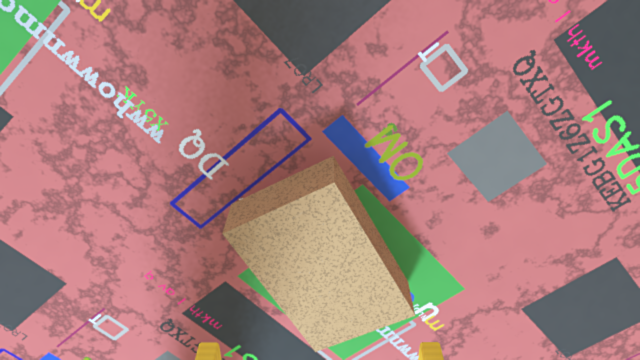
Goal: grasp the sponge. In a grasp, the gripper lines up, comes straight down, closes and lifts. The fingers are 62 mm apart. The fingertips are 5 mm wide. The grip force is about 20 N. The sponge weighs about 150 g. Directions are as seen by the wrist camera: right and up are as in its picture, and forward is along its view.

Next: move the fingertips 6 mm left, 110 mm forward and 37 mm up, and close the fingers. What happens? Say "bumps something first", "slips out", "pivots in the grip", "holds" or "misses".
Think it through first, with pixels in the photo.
Open fingertips: (251, 210) and (367, 209)
Their height above the table: 14 mm
Way in: a finger hits the sponge at (238, 230).
Answer: bumps something first

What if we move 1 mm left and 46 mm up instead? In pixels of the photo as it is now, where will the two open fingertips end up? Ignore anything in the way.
(218, 204) and (416, 203)

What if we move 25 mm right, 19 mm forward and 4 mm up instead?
(302, 321) and (479, 320)
